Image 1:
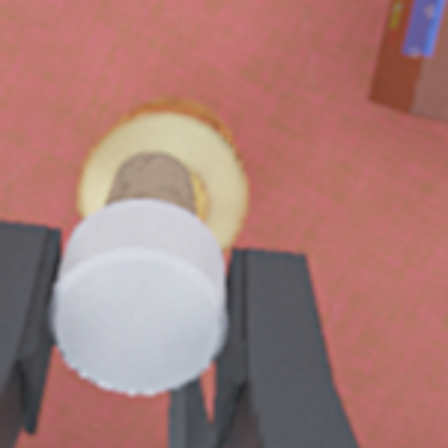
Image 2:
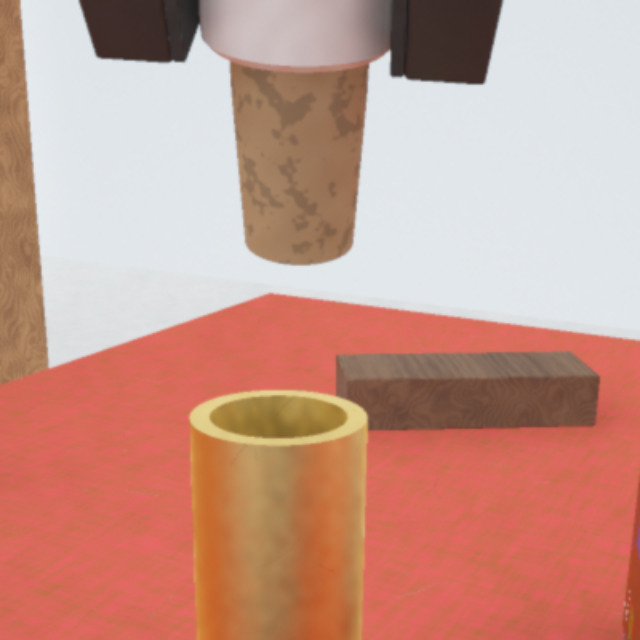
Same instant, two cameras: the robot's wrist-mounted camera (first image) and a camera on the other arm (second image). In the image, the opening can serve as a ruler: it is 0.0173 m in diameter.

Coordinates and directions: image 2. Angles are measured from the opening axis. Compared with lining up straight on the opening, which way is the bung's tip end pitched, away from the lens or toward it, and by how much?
Away from the lens, 17°

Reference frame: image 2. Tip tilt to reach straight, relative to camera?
17° toward the camera.

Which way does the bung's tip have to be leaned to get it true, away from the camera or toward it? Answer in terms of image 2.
Toward

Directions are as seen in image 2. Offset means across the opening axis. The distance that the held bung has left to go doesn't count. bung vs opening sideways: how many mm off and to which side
2.6 mm, right

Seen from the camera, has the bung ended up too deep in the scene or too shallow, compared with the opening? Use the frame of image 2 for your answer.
Too deep

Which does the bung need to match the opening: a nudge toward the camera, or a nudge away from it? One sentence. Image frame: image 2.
It needs a nudge toward the camera.

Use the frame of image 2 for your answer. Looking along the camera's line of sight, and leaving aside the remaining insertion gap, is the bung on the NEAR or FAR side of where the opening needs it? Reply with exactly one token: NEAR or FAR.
FAR
